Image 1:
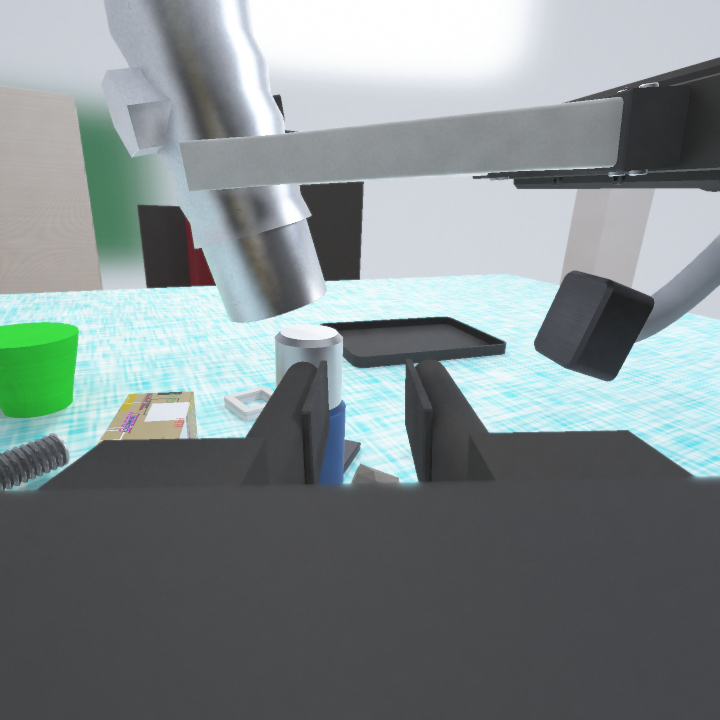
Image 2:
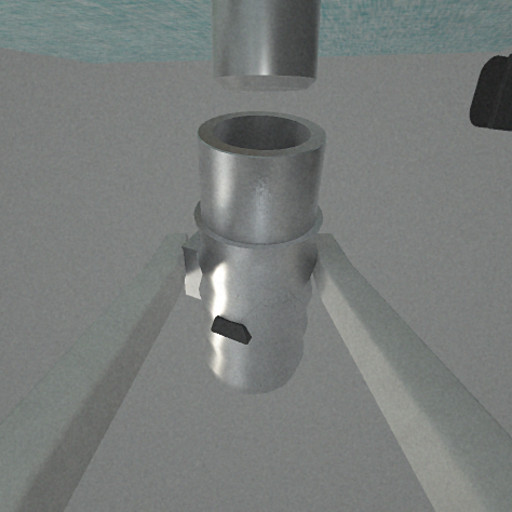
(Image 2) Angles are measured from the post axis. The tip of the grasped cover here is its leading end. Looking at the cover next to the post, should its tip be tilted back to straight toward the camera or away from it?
Its tip should be tilted back away from the camera.

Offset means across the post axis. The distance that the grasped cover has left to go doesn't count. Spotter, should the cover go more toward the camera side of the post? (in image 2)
Yes
